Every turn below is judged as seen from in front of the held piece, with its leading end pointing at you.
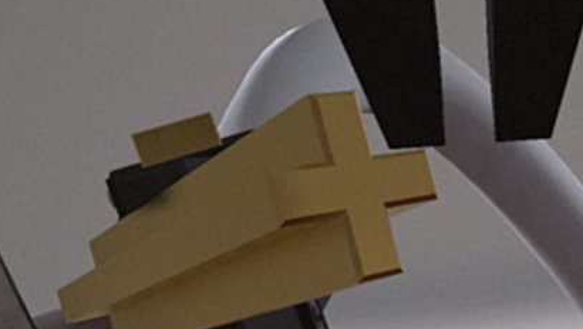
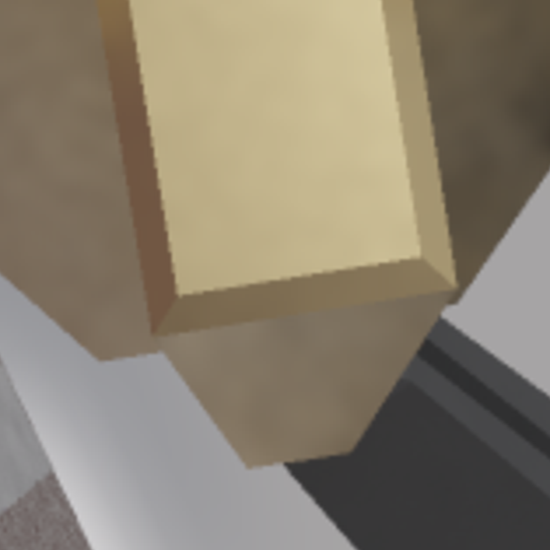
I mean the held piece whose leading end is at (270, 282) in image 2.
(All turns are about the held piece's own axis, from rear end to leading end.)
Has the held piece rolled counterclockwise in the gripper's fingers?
No
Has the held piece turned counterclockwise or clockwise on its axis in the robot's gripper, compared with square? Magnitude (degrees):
Clockwise, 5°
